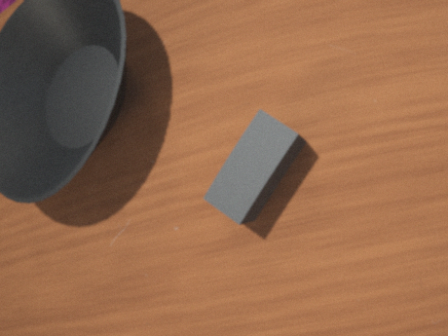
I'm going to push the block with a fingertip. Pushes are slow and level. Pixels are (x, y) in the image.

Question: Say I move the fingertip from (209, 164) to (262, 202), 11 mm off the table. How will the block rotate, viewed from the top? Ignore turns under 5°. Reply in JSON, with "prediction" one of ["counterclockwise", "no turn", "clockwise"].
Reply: {"prediction": "counterclockwise"}
